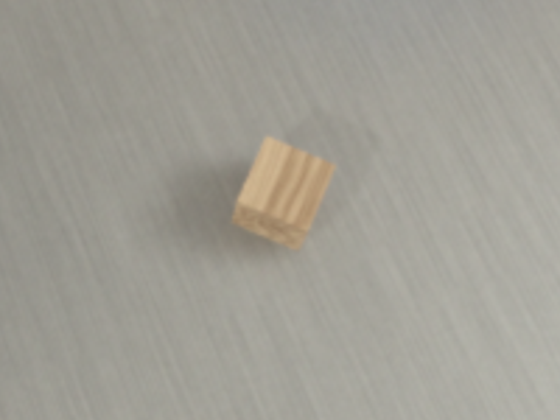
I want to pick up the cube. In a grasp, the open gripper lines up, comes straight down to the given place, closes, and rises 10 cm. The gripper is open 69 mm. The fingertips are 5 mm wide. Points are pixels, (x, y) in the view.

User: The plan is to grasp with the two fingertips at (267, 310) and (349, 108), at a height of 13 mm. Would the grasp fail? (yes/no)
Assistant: no
